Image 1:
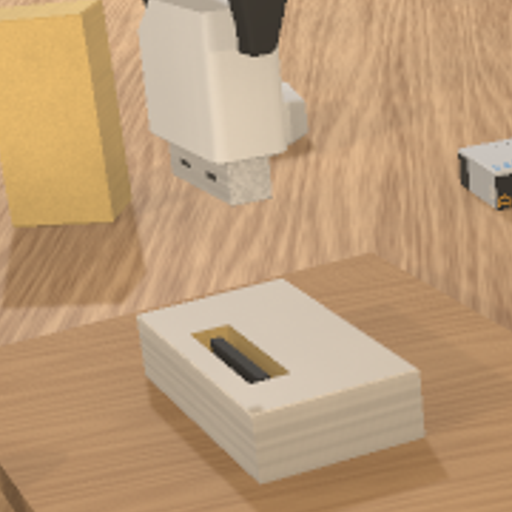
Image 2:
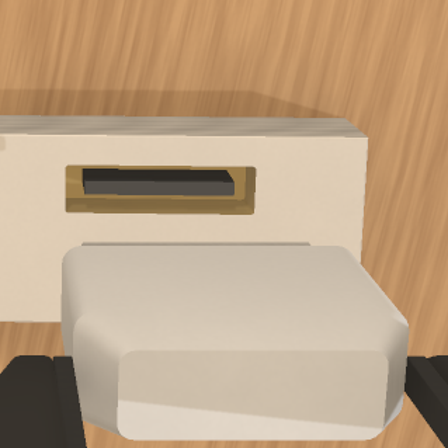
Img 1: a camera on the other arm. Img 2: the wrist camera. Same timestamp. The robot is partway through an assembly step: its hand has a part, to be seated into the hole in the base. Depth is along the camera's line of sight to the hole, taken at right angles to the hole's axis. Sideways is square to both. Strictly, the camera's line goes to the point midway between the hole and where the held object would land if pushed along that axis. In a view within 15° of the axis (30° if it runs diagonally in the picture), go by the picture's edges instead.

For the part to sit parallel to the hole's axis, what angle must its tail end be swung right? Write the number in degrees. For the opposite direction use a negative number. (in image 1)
-1.4
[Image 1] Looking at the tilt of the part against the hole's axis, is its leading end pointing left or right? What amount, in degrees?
left, 1.4°
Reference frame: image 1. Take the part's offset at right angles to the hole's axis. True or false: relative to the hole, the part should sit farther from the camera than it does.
False
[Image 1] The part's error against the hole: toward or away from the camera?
Away
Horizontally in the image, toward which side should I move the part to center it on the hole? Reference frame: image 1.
The left.
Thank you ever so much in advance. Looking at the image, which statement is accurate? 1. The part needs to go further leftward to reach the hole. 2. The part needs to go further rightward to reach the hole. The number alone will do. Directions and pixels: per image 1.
1
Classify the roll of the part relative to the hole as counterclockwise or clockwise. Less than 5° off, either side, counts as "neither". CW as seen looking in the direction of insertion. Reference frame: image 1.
neither
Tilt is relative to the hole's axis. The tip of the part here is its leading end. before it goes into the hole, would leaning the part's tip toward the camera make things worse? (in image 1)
yes
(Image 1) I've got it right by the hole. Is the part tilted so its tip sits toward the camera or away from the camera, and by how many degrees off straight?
Tip toward the camera, 2.5°
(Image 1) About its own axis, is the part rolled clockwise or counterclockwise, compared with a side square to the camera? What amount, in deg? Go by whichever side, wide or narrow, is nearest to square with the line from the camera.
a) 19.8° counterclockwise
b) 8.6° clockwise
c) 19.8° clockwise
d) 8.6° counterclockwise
a
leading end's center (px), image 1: [220, 186]
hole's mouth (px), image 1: [238, 353]
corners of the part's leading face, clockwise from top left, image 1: [171, 174], [210, 167], [273, 198], [231, 206]
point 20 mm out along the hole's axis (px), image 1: [225, 253]
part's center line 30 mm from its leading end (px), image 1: [203, 19]
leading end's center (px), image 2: [194, 268]
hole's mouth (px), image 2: [160, 189]
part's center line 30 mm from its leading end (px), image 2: [245, 380]
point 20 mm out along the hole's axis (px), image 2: [176, 231]
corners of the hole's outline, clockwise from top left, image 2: [65, 164], [256, 166], [254, 214], [64, 212]
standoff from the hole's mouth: 32 mm
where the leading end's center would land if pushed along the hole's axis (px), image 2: [164, 195]
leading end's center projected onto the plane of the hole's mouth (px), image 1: [241, 350]
